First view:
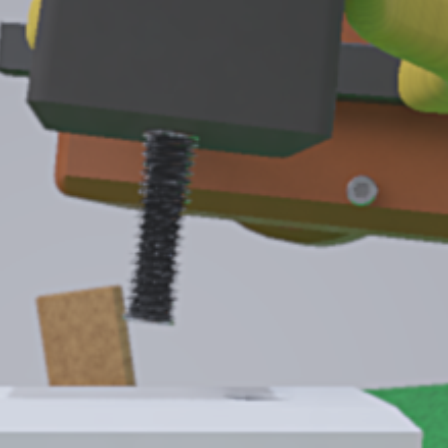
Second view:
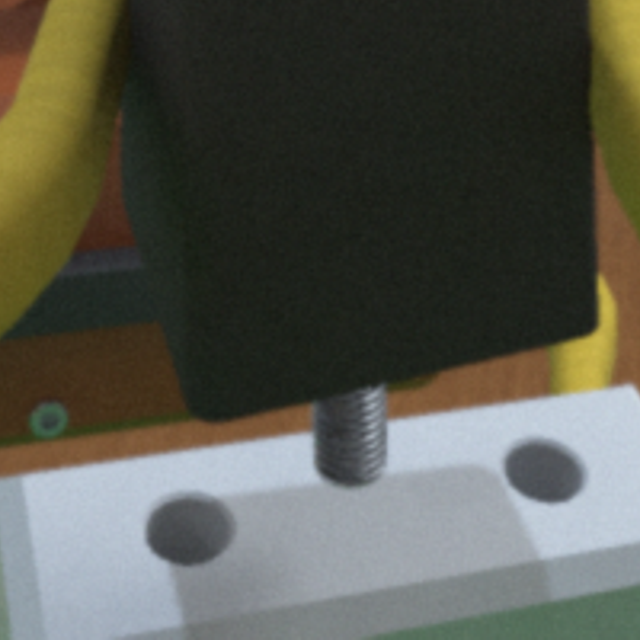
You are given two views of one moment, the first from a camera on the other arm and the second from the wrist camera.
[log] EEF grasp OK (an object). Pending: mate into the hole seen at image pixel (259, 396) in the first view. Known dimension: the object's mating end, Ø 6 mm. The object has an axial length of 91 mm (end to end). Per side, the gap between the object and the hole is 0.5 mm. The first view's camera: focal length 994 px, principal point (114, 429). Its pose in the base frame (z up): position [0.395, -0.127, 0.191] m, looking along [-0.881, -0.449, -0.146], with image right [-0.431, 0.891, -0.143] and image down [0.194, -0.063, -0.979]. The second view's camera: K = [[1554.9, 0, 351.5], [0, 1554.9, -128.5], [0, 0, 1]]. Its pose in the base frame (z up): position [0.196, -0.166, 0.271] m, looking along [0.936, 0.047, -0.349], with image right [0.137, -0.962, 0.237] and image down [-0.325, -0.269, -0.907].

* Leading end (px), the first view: (148, 322)
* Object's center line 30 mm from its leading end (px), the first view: (183, 36)
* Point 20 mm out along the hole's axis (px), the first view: (263, 207)
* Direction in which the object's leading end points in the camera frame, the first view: [-0.11, 0.97, 0.19]
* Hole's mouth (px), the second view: (188, 527)
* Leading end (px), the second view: (350, 462)
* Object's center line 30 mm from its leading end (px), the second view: (341, 137)
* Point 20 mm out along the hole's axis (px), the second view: (204, 327)
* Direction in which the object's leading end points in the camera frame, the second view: [0.02, 0.92, 0.39]
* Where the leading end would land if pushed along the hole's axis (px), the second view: (340, 537)
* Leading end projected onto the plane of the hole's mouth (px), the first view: (148, 392)
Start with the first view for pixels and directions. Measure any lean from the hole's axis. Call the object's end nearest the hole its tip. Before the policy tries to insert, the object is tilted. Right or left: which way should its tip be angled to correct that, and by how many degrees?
Right, 6.7 degrees
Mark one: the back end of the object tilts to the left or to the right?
right
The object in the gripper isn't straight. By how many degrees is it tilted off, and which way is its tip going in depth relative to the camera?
1.5°, tip away from the camera
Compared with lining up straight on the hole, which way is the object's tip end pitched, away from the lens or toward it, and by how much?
Away from the lens, 1.5°
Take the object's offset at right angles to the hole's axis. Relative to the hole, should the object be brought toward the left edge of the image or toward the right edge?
It should be brought toward the right edge.
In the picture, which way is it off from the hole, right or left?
left
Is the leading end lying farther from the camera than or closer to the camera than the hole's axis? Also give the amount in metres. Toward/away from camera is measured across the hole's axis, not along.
Farther, 0.0024 m
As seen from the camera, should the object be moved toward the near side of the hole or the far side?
near
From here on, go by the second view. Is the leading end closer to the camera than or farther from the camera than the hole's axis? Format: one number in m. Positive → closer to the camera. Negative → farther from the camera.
-0.0005
